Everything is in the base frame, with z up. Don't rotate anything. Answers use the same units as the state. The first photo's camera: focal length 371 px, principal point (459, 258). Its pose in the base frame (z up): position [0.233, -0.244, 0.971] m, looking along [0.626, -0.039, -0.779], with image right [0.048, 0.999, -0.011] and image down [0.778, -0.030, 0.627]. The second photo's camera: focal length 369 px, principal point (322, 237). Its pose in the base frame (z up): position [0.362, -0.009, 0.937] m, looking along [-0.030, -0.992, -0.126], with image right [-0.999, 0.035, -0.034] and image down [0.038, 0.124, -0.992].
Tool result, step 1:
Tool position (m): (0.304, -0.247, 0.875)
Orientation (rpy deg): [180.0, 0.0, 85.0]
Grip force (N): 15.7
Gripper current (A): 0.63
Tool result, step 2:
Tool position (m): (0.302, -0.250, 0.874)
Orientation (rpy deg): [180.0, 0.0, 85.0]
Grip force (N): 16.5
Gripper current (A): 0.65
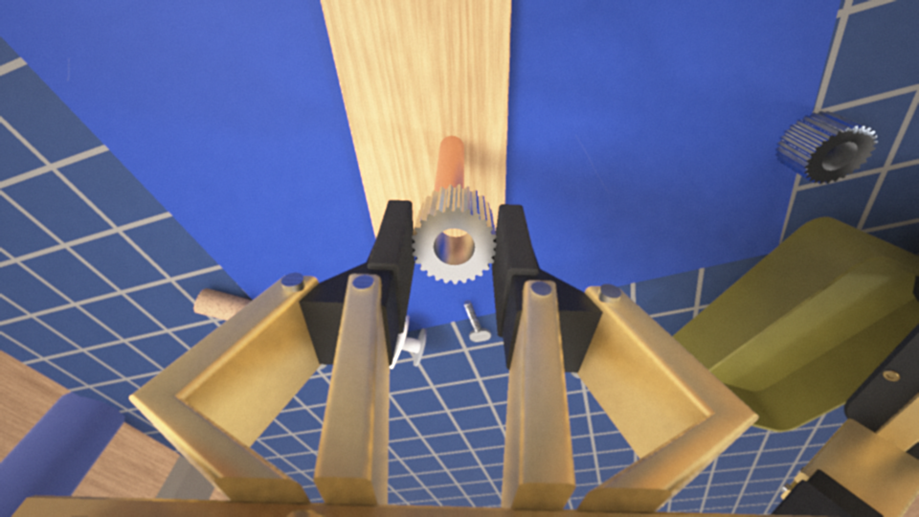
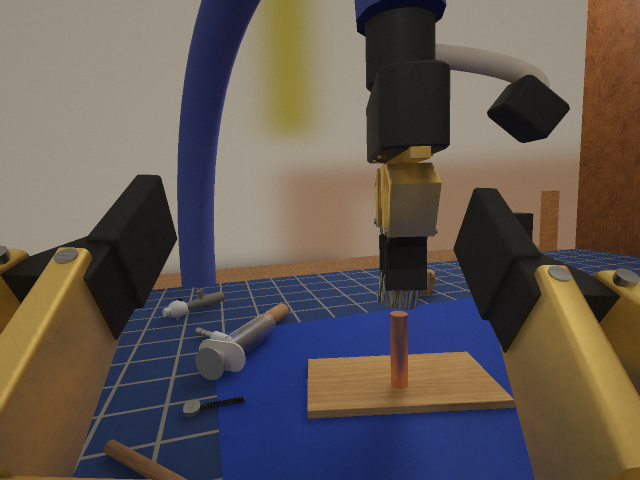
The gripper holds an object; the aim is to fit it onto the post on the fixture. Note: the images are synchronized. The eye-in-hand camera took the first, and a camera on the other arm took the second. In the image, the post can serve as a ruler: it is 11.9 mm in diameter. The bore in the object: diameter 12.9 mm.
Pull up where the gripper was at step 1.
(0.304, -0.247, 0.875)
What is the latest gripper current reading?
0.65 A
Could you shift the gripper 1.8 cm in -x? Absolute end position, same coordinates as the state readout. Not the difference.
(0.284, -0.250, 0.874)
